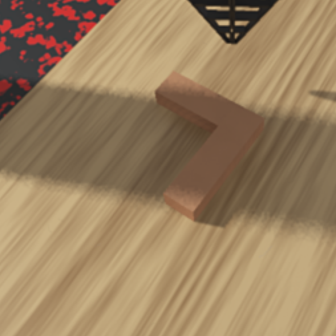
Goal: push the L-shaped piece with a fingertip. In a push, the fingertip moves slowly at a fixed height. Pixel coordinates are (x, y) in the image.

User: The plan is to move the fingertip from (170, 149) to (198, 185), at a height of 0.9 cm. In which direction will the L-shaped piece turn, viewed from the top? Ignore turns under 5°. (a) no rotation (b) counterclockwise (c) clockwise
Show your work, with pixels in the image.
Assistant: In the image, it goes mostly down.
The center of mass is at (207, 136).
The push's line passes left of the center of mass.
Pushing down, left of the center of mass, turns it counterclockwise.
Answer: b
